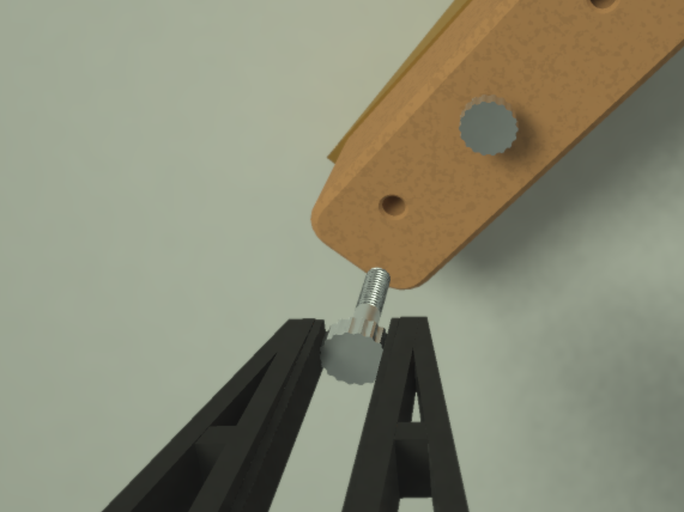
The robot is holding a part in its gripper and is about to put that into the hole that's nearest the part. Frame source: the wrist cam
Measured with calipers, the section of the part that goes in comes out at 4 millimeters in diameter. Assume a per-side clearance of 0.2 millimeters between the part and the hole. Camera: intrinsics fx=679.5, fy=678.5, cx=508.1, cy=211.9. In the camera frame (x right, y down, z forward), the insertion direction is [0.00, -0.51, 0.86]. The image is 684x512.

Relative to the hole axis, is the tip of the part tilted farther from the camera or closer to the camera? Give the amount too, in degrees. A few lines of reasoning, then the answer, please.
Tip at (378, 276)
10 mm back along its center line: (366, 316)
If it were straight, that would be at (367, 316)
The difference has a component of 0.2 px farther from the camera
At about 5.25 px/mm, that's 0.2 / 5.25 = 0.0 mm
Its back end leans asin(0.0 / 10) = 0° that way
Answer: 0 deg

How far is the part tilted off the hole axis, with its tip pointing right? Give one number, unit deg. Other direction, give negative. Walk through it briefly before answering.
Tip at (378, 276)
10 mm back along its center line: (366, 316)
If it were straight, that would be at (367, 316)
The difference has a component of 0.5 px left
At about 6.87 px/mm, that's 0.5 / 6.87 = 0.1 mm
Its back end leans asin(0.1 / 10) = 1° that way, so its tip points right
Answer: 1

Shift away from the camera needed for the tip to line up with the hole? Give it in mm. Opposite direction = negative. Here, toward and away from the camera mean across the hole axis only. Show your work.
Tip at (378, 276), hole at (393, 207)
Gap along the axis ≈ 21.4 mm
Pushed straight in, it lands at (397, 209)
Its miss has a component of 1.1 px farther from the camera
Scale that way ≈ 4.56 px/mm
Offset = 1.1 / 4.56 = 0.2 mm
Answer: -0.2
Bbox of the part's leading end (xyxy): [366, 266, 391, 286]
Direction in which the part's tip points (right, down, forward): [0.01, -0.51, 0.86]
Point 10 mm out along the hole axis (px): (384, 236)
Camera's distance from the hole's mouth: 12.9 cm
